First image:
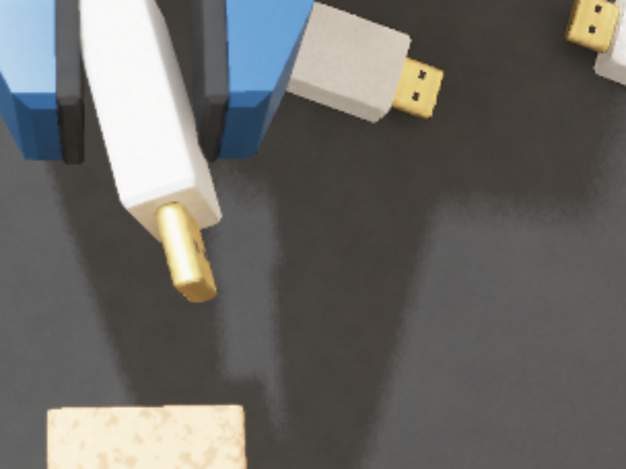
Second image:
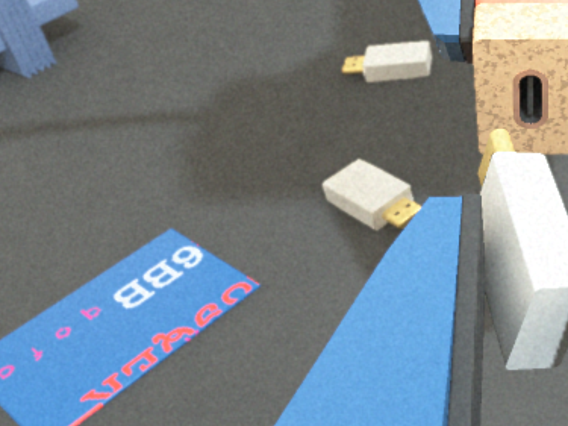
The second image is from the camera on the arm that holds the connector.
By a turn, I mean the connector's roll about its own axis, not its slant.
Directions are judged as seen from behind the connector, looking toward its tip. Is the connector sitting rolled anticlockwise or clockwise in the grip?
Clockwise
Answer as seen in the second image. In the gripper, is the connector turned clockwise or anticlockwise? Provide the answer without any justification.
Clockwise
